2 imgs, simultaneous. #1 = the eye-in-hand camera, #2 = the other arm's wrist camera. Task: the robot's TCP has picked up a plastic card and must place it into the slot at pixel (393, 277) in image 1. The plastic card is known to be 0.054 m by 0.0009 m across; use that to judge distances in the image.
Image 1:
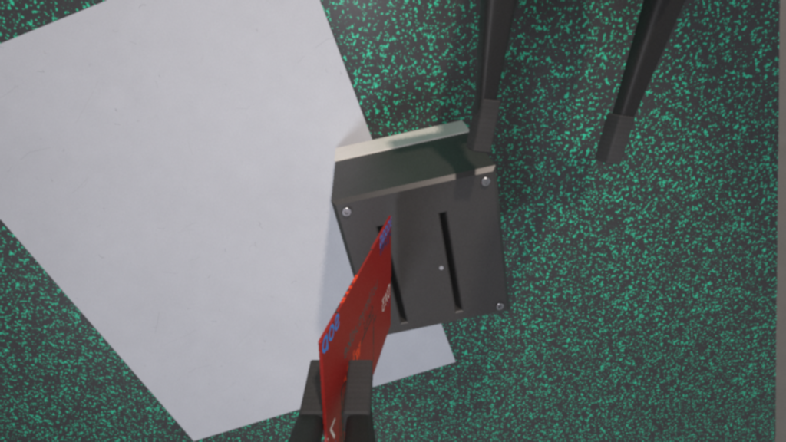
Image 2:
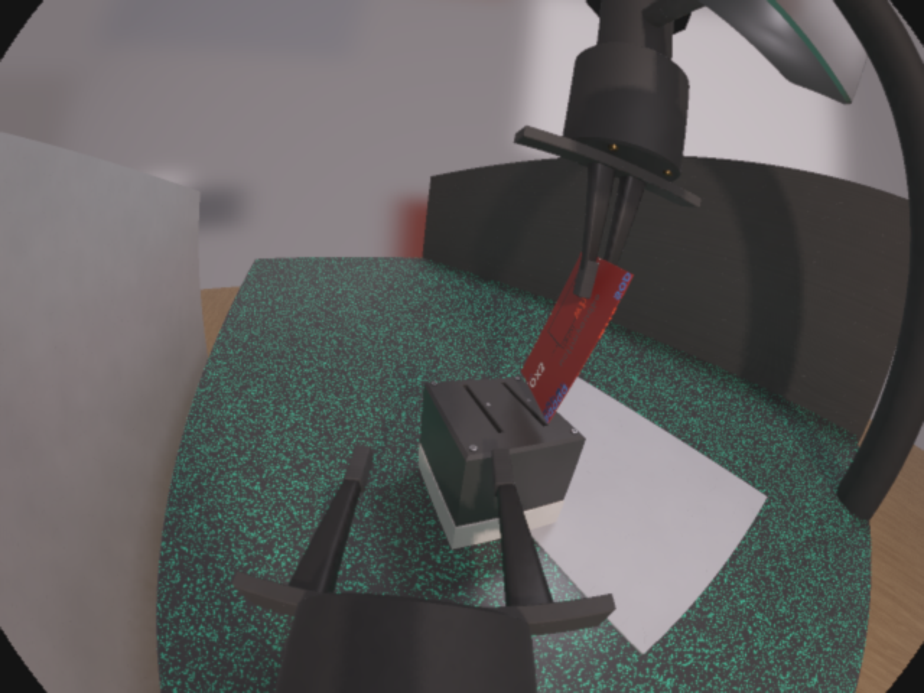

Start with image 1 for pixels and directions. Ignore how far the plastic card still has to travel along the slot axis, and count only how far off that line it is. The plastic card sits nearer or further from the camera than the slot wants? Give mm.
Nearer, 9.8 mm.
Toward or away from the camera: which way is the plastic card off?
Toward the camera
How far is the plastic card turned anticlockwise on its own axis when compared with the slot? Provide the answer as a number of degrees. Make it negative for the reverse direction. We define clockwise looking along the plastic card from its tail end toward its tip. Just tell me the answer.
-12
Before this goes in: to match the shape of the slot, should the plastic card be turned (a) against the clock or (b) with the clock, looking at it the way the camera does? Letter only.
a
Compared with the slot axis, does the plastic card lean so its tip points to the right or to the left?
right
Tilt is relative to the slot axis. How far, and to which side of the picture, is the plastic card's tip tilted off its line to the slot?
15° to the right
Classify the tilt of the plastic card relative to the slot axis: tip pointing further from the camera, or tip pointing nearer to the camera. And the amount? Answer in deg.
further, 8 deg
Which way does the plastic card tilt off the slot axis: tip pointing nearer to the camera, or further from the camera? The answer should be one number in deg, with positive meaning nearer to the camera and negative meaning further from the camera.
-8
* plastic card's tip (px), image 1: [389, 273]
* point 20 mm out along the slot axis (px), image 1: [396, 304]
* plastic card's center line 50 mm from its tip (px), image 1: [360, 343]
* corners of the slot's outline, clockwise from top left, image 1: [377, 227], [383, 226], [407, 322], [401, 323]
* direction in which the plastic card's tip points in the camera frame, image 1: [0.20, -0.36, 0.91]
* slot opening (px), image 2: [521, 401]
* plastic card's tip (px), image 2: [533, 394]
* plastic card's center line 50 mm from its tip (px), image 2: [574, 320]
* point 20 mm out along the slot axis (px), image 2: [527, 372]
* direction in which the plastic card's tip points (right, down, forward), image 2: [-0.38, 0.85, 0.36]
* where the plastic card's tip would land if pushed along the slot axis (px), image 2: [529, 409]
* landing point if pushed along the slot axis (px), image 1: [388, 260]
